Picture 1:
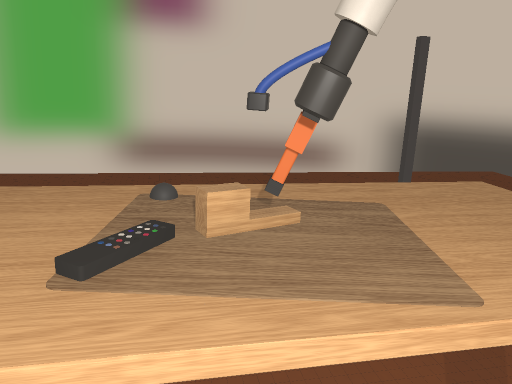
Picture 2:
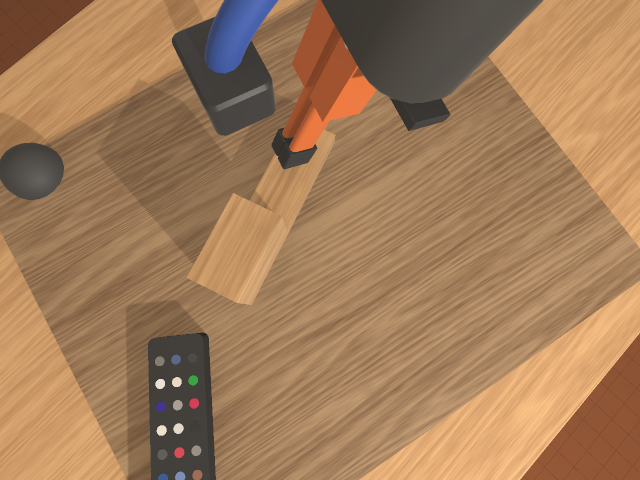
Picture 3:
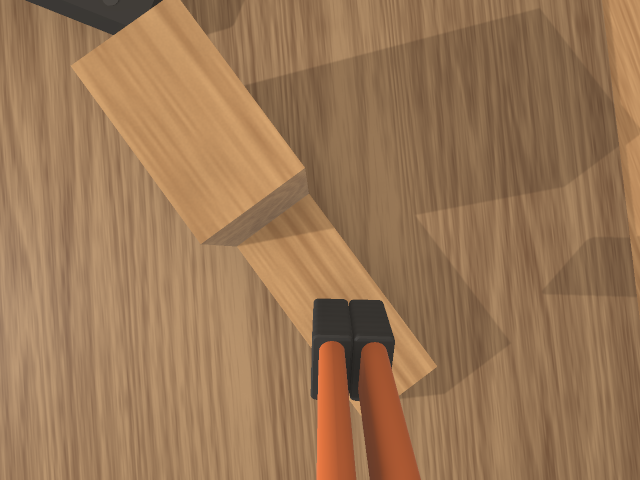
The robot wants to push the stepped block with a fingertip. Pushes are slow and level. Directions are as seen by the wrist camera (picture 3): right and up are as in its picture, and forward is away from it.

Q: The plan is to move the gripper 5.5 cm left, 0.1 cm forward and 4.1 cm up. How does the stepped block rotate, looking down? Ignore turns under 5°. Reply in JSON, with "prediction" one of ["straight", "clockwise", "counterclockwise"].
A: {"prediction": "clockwise"}
